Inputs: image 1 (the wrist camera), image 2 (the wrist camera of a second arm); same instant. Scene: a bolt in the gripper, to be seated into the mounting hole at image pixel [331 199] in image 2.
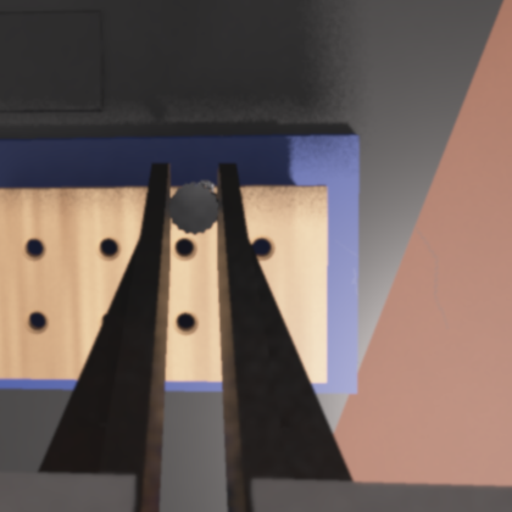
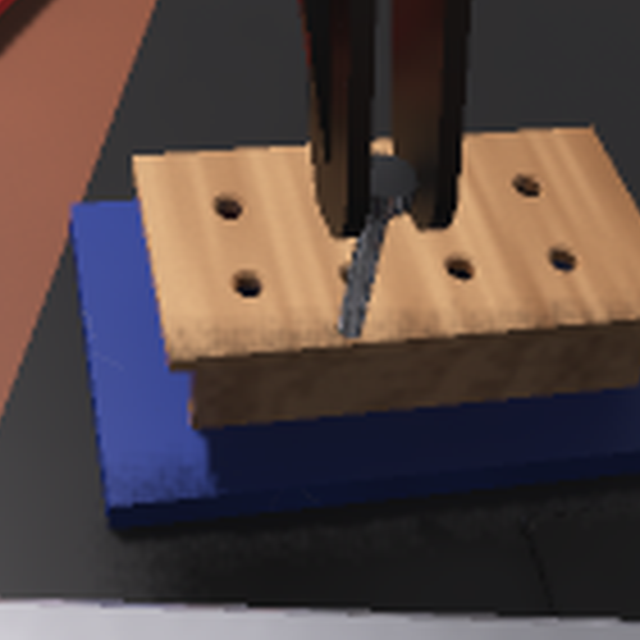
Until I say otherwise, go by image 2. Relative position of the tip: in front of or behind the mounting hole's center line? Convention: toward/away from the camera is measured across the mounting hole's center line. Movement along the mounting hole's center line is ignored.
in front
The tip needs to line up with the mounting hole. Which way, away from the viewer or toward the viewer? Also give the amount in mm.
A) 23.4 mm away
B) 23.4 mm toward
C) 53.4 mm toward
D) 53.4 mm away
A
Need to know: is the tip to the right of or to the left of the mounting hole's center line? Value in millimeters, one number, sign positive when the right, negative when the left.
4.2
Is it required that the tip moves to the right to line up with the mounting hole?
no
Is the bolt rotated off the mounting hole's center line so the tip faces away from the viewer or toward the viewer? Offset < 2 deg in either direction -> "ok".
ok
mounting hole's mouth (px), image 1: x=185, y=322
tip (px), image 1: x=205, y=189
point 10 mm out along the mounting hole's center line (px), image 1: x=182, y=340
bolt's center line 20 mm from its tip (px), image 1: x=195, y=206
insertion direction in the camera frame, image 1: [0.11, -0.12, 0.99]
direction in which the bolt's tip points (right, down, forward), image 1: [0.16, -0.11, 0.98]
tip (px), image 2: x=349, y=329
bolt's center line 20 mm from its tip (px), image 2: x=380, y=196
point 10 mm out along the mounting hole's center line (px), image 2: x=340, y=137
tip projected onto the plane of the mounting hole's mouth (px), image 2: x=347, y=345
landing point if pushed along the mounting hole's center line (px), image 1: x=205, y=187
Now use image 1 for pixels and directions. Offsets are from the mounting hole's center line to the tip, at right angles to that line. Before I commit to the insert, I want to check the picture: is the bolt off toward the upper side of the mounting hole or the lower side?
It's off toward the upper side in the picture.
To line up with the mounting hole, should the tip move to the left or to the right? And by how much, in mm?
left, 3.2 mm
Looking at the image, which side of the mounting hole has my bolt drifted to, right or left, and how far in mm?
Right, 3.2 mm
